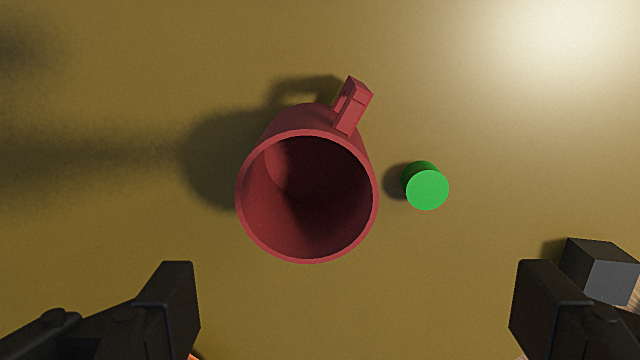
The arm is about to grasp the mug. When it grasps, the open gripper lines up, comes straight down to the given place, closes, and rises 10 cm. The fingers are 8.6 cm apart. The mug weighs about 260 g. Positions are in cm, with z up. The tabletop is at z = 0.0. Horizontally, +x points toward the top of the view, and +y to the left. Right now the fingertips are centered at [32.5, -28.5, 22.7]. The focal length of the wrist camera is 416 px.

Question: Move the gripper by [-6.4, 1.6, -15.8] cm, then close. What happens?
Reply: It slips out as the fingers close.

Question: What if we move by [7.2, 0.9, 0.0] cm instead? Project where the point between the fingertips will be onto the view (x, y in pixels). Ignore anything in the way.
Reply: [320, 11]

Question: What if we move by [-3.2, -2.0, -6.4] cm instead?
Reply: [386, 274]

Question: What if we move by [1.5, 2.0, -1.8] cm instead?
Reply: [285, 218]

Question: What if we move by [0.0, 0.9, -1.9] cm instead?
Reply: [320, 259]

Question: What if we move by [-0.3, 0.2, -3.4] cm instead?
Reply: [340, 245]

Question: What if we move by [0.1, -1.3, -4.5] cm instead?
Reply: [382, 223]

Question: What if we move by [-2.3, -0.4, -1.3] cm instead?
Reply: [362, 333]
